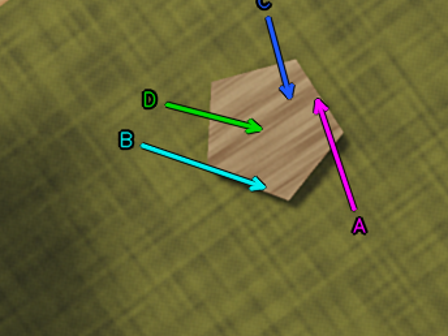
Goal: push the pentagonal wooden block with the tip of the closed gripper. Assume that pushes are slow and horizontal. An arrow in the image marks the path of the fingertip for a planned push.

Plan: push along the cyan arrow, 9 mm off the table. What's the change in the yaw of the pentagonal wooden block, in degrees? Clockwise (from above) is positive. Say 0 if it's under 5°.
-43
